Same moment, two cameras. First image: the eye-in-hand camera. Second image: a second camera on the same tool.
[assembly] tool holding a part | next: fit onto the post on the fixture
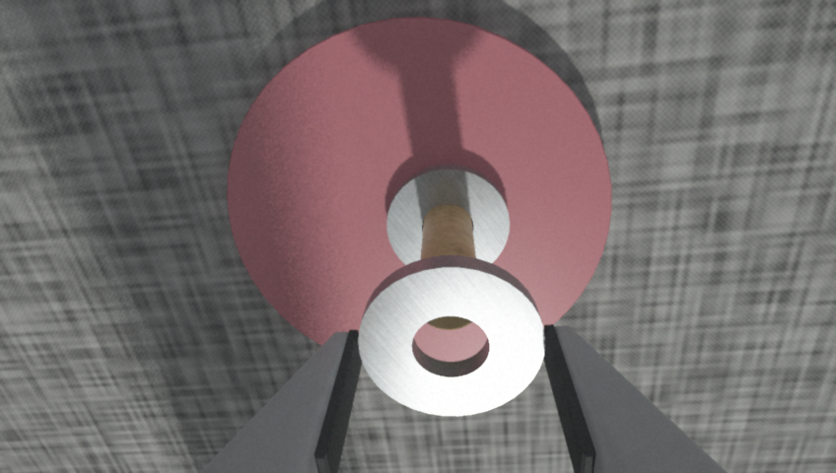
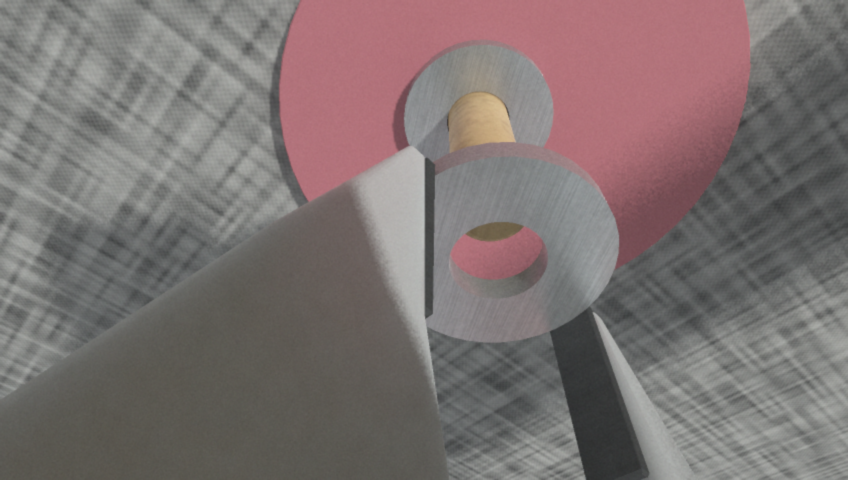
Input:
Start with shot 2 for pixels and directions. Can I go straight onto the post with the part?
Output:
Yes. It's lined up and straight, so push it straight on.
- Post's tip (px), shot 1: (448, 308)
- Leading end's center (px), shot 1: (450, 332)
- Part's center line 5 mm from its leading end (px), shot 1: (450, 346)
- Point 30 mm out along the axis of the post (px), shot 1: (450, 401)
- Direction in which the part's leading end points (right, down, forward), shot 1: [0.05, -0.45, 0.89]
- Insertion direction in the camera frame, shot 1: [0.05, -0.45, 0.89]
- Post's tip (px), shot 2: (492, 214)
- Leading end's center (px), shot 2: (495, 243)
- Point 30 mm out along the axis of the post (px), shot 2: (510, 326)
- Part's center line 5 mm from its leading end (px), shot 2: (498, 261)
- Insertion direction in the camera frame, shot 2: [0.03, -0.59, 0.81]
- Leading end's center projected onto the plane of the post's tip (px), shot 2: (490, 214)
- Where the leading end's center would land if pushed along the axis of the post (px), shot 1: (450, 307)
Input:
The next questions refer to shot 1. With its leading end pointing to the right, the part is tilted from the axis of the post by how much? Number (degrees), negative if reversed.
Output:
0
